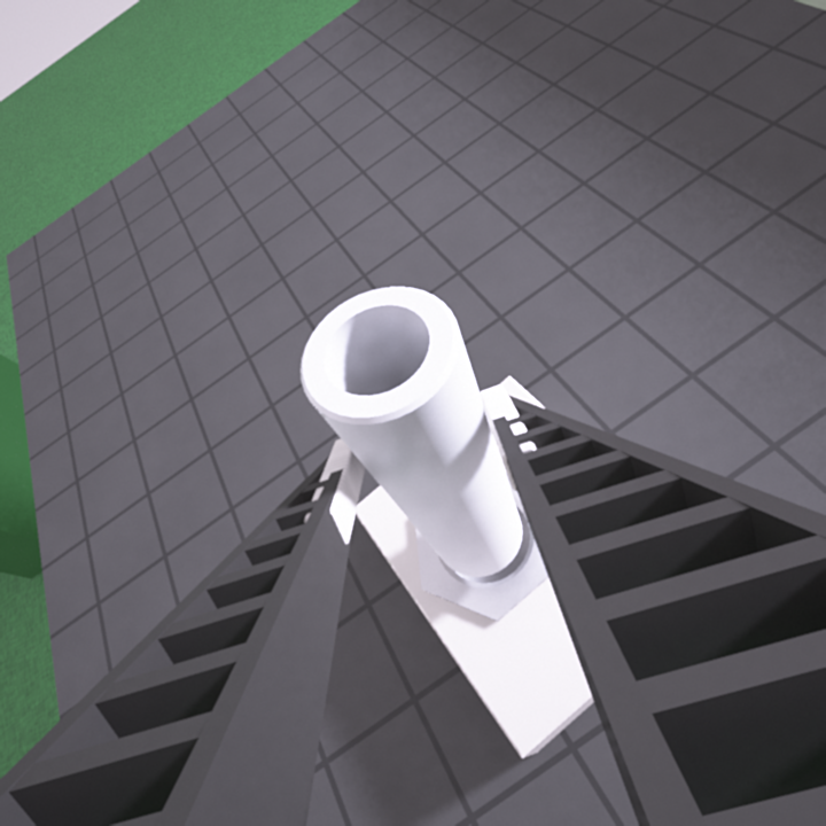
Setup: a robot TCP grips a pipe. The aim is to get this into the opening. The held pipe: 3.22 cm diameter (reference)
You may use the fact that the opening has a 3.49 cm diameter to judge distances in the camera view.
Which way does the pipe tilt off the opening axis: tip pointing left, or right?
Left

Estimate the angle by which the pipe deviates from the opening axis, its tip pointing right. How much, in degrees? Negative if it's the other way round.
-4.7

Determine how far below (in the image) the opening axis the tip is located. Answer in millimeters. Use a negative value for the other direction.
2

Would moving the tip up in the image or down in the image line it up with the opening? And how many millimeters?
Up, 2 mm

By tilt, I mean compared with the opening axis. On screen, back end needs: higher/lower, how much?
Lower, 1.7°

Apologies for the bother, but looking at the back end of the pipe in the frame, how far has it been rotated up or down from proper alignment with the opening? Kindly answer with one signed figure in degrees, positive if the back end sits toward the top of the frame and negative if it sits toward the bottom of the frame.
+1.7°

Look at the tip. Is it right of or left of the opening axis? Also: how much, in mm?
0 mm

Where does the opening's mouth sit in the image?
(483, 535)

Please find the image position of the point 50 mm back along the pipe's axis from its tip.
(448, 479)

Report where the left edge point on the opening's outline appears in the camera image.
(440, 539)

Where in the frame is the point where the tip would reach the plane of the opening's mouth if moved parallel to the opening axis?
(484, 540)

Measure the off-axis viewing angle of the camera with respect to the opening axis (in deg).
20.5°

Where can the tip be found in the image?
(477, 532)

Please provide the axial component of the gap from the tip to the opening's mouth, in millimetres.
11 mm

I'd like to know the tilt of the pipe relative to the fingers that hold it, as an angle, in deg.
50.5°

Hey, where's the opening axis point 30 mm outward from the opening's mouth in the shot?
(462, 512)

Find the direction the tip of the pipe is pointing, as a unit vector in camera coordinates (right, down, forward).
[0.25, 0.48, 0.84]
